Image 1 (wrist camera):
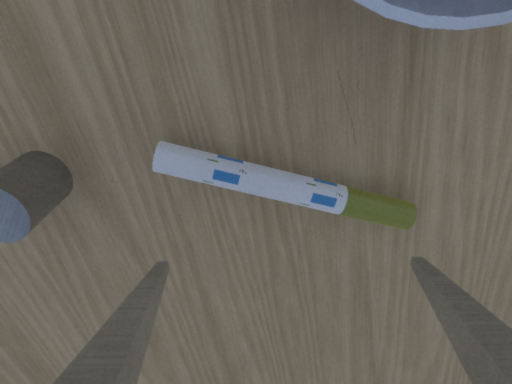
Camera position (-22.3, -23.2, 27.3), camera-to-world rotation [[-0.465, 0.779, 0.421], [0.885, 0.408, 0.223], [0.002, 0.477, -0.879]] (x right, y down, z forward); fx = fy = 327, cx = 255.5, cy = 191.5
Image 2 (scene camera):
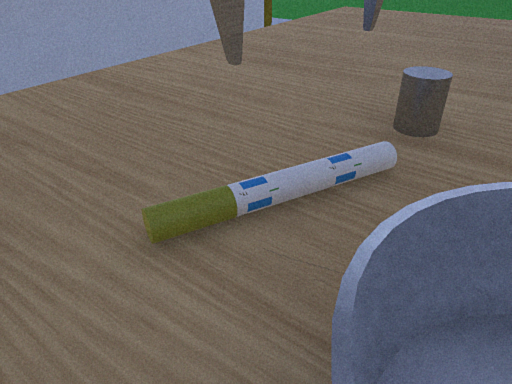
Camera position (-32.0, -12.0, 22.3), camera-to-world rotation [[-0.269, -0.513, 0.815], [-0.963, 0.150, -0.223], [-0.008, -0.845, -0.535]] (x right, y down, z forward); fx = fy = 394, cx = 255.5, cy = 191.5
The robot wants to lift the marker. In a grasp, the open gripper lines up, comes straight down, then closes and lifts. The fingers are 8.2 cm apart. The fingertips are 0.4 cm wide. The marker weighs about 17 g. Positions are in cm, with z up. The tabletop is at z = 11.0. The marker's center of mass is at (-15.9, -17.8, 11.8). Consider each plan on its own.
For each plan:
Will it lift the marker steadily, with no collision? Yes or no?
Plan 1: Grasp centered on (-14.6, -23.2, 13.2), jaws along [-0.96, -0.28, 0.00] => No
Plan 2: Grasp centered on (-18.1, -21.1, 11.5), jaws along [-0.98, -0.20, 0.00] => Yes
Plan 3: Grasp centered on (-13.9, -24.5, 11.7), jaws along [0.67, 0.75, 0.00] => No
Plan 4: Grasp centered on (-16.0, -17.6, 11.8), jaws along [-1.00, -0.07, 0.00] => Yes
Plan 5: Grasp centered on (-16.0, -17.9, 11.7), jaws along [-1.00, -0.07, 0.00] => Yes
